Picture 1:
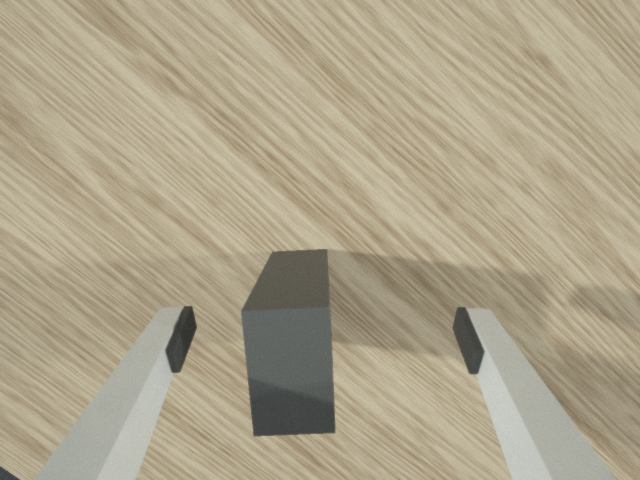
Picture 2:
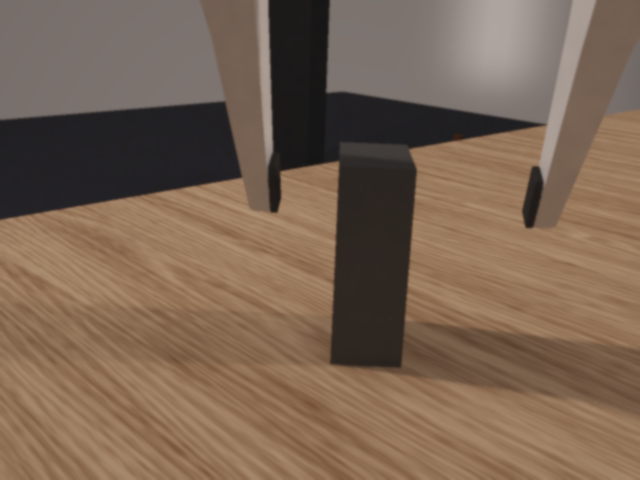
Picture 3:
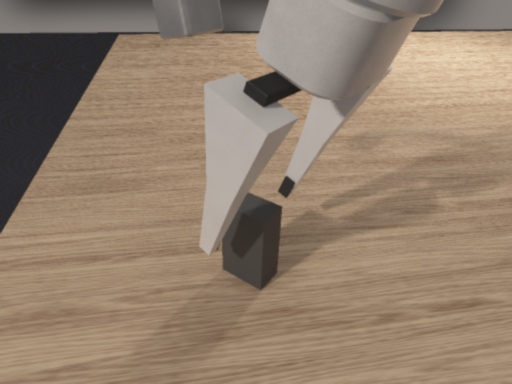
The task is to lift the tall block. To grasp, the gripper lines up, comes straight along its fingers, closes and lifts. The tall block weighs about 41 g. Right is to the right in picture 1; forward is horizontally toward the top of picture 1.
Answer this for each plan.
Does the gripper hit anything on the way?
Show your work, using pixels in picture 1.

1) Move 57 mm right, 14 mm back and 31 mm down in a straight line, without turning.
Path of the gripper's tip: (324, 316) to (477, 318)
Height above the table: 41 mm to 10 mm
After 22 mm, a finger hits the tall block at (263, 308).
Answer: Yes
